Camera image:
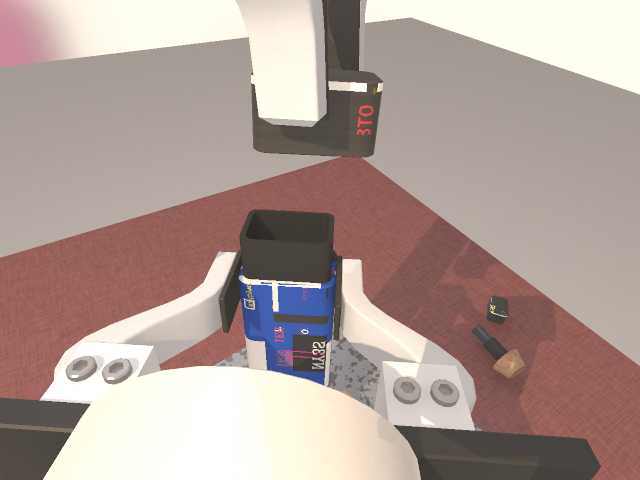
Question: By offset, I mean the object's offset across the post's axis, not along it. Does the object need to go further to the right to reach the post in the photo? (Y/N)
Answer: N
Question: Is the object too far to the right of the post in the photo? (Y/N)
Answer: Y
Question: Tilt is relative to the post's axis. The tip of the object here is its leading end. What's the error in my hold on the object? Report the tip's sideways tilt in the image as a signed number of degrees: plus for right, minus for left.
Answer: -2°
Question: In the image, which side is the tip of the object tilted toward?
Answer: Left
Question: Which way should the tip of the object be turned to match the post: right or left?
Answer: Right
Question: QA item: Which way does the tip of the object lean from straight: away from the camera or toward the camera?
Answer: The tip leans 4° toward the camera.
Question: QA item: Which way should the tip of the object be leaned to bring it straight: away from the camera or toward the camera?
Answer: The tip should be leaned 4° away from the camera.
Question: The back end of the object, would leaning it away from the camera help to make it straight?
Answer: No
